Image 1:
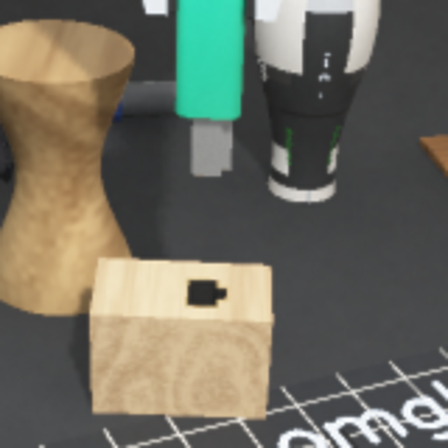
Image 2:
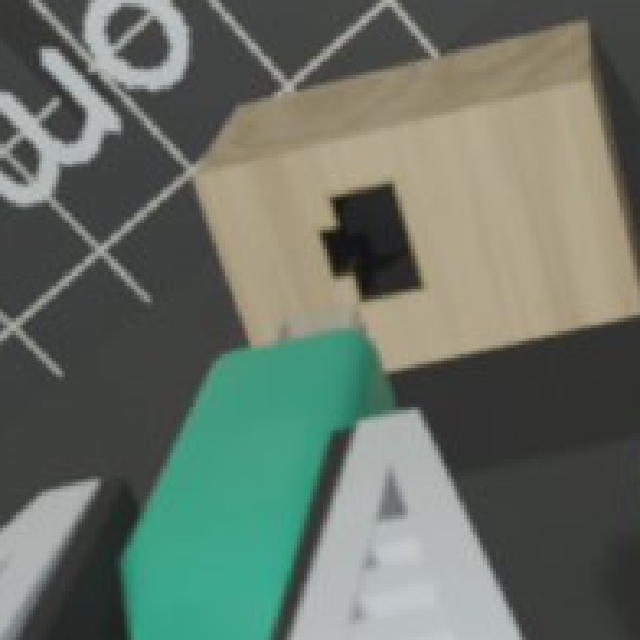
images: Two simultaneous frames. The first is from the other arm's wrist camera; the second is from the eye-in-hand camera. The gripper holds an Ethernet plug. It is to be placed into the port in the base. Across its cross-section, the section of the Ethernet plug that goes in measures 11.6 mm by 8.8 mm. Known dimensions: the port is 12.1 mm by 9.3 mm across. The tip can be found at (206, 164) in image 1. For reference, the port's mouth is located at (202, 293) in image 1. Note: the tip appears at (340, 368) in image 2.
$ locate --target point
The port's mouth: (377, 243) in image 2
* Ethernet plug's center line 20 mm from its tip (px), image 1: (209, 81)
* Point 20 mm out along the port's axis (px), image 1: (204, 220)
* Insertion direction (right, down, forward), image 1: [-0.07, 0.79, 0.61]
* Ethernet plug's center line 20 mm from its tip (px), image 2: (311, 467)
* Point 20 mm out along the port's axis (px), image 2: (357, 310)
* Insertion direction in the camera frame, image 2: [0.00, -0.48, 0.88]
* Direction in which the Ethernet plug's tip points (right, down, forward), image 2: [0.00, -0.48, 0.88]
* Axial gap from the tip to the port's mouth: 0.0342 m
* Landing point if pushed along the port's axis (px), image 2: (377, 243)
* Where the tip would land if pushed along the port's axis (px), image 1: (202, 292)
